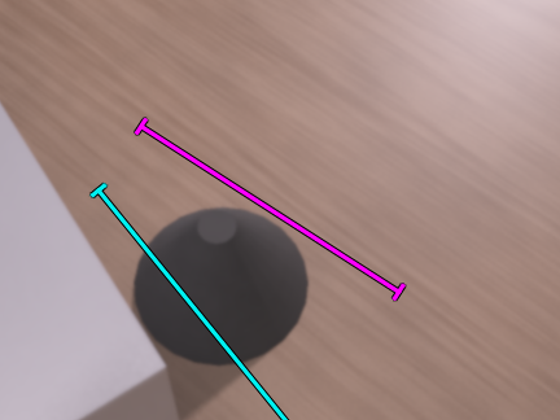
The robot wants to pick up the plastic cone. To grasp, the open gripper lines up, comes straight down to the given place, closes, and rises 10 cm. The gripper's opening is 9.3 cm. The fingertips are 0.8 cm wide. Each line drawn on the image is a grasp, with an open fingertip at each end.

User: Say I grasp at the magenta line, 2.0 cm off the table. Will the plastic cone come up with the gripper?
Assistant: No.
